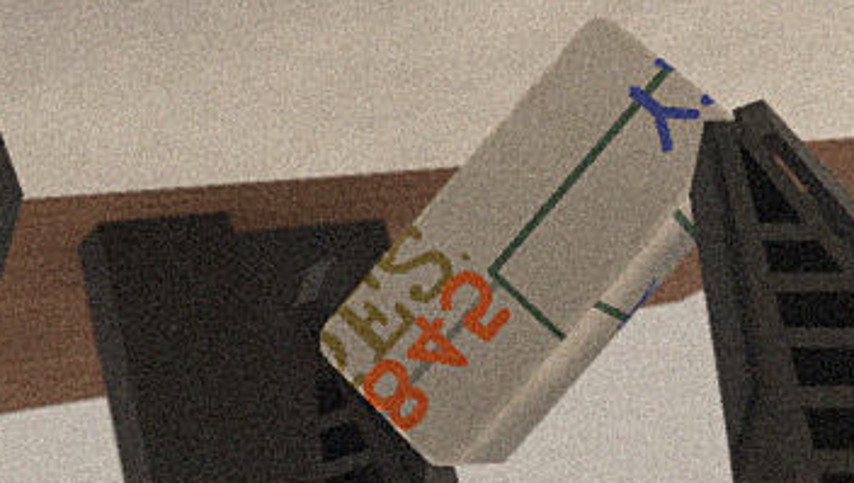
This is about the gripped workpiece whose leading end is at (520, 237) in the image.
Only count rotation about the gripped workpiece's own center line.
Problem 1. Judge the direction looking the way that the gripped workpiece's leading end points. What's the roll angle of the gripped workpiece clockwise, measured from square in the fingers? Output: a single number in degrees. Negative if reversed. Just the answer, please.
30
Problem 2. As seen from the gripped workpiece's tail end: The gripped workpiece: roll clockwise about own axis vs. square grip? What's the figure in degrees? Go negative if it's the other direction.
30
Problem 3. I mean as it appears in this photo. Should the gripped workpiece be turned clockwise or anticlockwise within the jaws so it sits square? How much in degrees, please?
Clockwise, 30°
